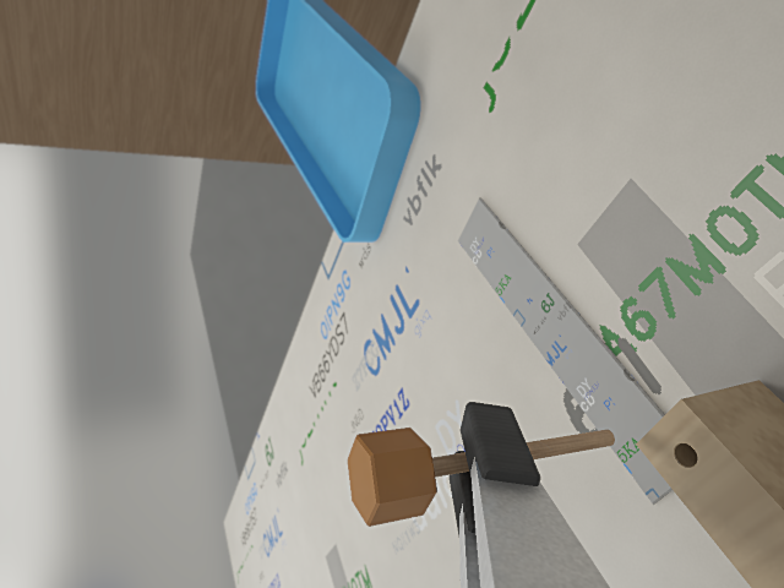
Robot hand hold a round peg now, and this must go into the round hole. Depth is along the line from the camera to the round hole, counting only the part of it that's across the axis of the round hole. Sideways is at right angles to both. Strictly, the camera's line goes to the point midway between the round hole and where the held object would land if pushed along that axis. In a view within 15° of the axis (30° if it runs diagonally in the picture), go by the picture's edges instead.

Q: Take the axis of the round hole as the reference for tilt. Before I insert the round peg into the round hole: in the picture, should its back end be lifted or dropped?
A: Dropped
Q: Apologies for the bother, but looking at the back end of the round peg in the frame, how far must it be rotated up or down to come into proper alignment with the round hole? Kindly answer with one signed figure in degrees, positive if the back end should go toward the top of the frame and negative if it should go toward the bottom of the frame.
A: -4.3°
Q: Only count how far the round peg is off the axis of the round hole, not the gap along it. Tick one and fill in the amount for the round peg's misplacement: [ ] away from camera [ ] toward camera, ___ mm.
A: Away from camera, 11.2 mm
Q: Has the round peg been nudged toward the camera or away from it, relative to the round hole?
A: Away from it
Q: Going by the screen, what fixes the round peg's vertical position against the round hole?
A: Bring it lower
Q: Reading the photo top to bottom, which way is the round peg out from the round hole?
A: Toward the top
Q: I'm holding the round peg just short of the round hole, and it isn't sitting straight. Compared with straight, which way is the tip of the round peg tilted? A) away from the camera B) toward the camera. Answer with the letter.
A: B
